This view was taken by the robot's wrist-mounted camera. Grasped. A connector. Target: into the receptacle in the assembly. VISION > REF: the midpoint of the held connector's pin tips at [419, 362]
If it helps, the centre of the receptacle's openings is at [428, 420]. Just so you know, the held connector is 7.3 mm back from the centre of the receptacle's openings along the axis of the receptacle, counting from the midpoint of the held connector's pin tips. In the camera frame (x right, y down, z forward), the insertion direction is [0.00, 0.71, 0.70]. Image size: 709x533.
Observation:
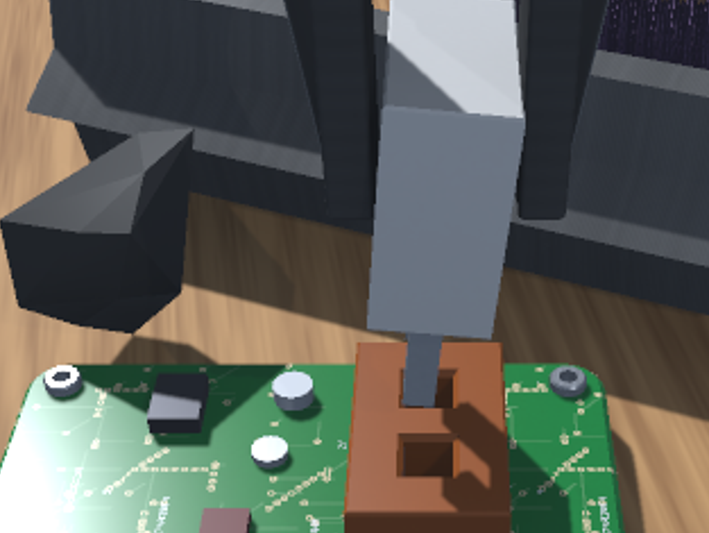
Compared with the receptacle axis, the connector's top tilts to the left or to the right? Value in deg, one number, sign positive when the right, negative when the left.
+6
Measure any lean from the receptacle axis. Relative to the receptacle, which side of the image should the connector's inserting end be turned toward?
Right
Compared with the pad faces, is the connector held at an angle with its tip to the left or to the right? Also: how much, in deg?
left, 6°
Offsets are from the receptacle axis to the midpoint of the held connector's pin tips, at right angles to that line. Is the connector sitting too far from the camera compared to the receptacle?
Yes
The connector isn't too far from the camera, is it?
Yes, it is.
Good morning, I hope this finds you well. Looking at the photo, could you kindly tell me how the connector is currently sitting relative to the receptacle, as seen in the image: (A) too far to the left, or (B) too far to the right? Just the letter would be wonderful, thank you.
A
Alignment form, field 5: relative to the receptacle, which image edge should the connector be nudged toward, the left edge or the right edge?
Right edge
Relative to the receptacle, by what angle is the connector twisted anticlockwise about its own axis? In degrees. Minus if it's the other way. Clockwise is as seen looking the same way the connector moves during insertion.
0
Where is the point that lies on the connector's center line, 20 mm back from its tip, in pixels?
[435, 219]
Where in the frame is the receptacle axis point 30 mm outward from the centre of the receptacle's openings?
[425, 209]
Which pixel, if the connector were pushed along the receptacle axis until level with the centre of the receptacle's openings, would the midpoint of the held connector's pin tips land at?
[420, 408]
